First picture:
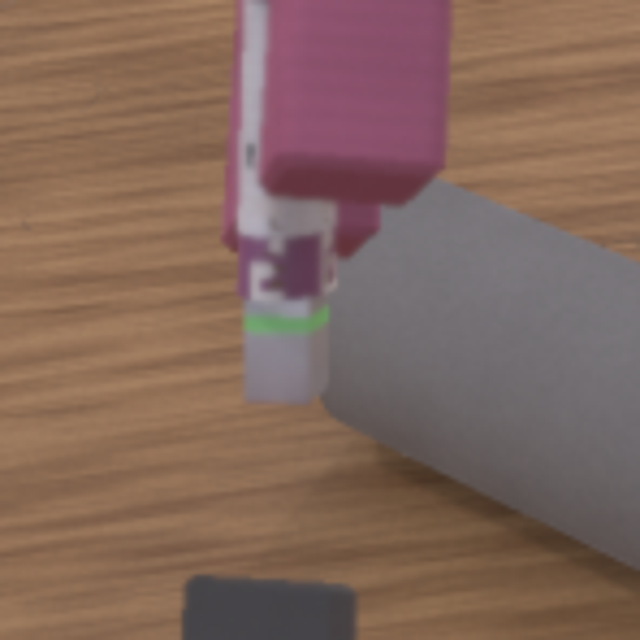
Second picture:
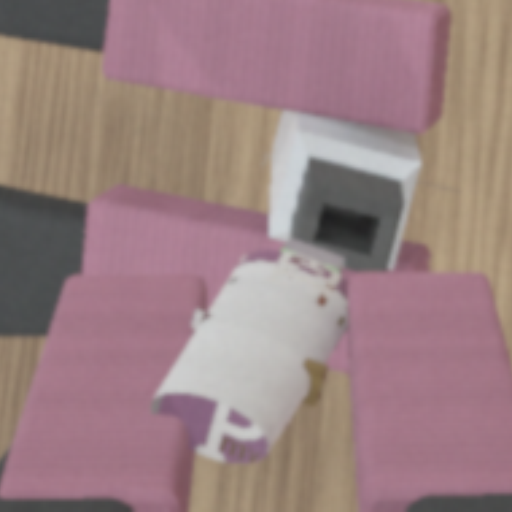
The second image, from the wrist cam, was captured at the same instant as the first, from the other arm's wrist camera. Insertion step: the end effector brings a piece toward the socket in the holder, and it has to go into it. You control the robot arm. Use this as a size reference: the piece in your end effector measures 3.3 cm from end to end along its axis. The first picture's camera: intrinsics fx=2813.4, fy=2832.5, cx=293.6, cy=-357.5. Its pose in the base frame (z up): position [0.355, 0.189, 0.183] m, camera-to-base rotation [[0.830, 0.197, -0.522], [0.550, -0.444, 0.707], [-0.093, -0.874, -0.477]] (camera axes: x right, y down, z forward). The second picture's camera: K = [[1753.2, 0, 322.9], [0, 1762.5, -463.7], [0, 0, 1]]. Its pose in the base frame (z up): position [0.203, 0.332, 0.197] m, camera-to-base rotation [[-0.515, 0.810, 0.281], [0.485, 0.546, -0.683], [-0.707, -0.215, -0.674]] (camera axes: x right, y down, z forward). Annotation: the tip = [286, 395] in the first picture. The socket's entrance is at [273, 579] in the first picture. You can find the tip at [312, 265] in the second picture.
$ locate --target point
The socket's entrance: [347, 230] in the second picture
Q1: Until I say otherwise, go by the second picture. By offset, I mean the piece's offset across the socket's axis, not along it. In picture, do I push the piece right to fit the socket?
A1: Yes
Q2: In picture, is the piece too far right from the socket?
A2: No
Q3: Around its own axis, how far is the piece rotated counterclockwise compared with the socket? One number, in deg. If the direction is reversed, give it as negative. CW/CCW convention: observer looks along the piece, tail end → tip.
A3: -1
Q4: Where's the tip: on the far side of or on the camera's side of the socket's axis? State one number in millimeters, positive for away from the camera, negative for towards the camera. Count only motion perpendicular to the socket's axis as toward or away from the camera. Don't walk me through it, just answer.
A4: -0.3
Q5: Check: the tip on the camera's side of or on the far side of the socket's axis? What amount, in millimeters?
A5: camera's side, 0.3 mm
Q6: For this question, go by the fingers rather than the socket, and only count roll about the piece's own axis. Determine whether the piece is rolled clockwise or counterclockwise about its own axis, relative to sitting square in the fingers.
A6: clockwise
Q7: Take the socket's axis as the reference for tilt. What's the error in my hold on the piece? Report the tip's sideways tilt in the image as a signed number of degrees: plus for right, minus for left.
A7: 12°
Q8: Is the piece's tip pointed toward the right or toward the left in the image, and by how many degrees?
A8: Toward the right, 12°
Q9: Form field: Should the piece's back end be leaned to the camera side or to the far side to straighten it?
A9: The back end should be leaned 5° to the far side.
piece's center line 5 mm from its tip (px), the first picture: [287, 286]
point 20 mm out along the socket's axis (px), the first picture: [297, 151]
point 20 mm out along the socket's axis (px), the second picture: [354, 329]
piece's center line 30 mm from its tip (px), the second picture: [219, 411]
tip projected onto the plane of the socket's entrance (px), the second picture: [312, 228]
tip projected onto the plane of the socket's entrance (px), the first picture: [275, 579]
